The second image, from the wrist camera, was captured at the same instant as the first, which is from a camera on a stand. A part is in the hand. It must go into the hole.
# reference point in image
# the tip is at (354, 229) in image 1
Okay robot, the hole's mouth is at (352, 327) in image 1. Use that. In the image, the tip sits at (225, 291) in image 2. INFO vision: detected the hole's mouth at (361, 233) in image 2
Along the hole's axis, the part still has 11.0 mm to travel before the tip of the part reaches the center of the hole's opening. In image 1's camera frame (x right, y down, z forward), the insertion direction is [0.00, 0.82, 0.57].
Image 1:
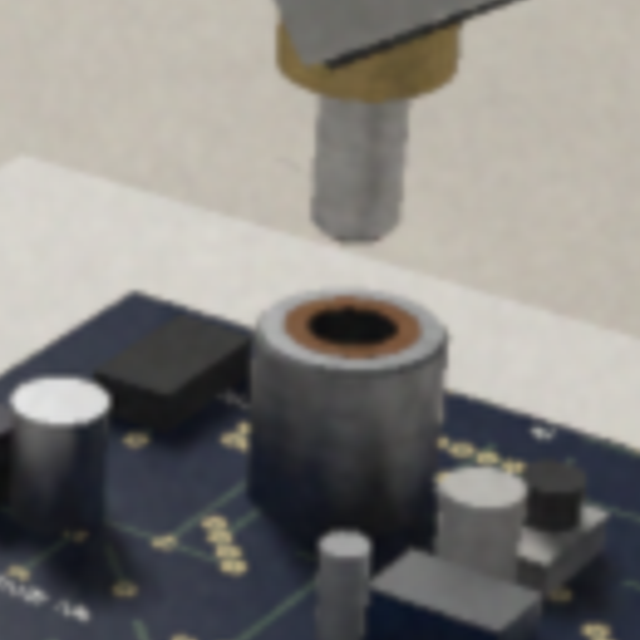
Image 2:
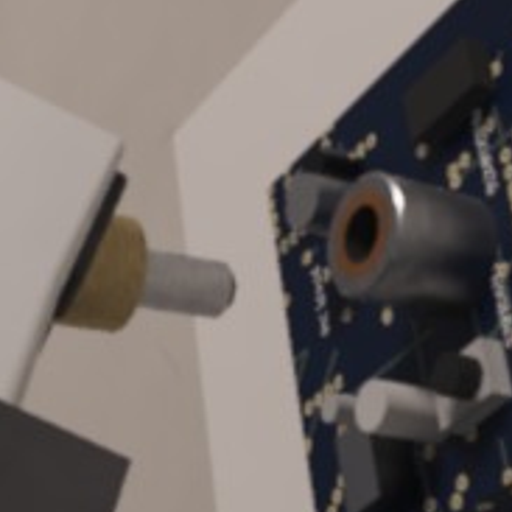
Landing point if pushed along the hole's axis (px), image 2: (321, 311)
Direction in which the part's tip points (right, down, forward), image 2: [0.80, 0.17, 0.58]

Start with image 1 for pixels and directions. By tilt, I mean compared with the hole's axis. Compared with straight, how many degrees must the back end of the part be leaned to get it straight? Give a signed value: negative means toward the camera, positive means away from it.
+3°

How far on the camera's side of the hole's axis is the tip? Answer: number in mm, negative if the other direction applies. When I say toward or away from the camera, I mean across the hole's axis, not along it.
9.1

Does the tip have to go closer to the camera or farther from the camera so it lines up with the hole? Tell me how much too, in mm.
Farther, 9.1 mm
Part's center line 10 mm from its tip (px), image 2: (130, 276)
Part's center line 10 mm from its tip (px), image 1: (365, 77)
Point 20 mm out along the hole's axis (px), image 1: (375, 32)
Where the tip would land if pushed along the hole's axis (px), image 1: (342, 391)
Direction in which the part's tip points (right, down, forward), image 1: [0.01, 0.79, 0.61]
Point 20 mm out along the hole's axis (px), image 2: (182, 190)

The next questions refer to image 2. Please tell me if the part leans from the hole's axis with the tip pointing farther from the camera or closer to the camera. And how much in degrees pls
Closer, 1°
